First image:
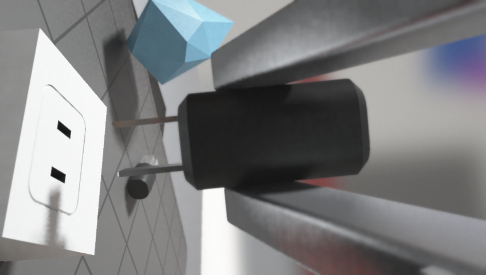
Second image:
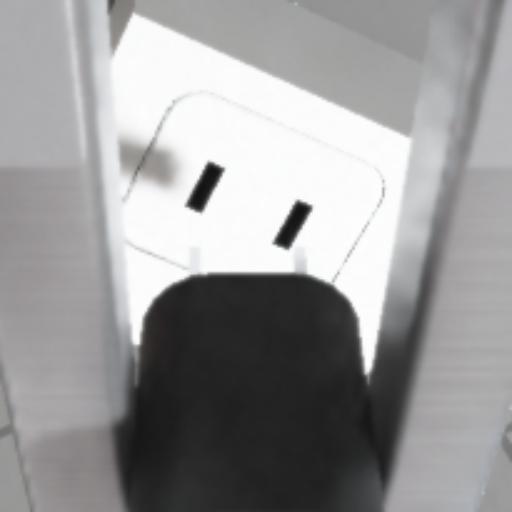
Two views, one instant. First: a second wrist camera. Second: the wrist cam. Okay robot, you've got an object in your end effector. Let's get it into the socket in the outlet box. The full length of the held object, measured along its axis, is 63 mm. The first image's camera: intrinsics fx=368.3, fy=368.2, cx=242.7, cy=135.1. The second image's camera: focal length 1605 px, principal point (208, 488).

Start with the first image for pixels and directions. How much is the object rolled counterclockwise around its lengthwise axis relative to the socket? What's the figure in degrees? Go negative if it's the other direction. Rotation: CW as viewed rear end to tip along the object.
25
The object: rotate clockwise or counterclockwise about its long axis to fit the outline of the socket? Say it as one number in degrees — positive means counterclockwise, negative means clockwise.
-25
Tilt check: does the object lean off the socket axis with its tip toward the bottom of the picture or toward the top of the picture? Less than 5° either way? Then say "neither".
neither
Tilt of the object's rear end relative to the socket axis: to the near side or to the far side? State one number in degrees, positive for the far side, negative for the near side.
1
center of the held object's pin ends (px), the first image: (118, 148)
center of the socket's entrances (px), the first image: (61, 151)
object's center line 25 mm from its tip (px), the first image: (213, 139)
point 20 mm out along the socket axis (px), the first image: (137, 146)
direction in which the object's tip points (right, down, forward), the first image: [-1.00, 0.10, -0.01]
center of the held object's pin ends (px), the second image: (246, 266)
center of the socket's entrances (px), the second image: (249, 206)
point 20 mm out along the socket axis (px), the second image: (249, 286)
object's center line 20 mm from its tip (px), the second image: (249, 360)
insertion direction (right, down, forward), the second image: [0.02, -0.62, 0.78]
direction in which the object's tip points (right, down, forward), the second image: [0.00, -0.64, 0.77]
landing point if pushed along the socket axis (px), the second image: (246, 206)
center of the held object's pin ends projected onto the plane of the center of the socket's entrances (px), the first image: (61, 153)
